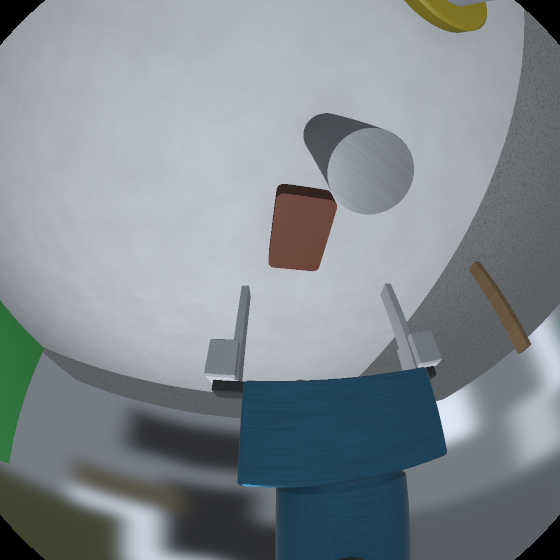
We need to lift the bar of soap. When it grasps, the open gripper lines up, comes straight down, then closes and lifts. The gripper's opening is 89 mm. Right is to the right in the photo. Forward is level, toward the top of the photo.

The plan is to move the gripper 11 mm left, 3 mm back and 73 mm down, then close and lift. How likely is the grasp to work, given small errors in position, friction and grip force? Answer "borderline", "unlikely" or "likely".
borderline
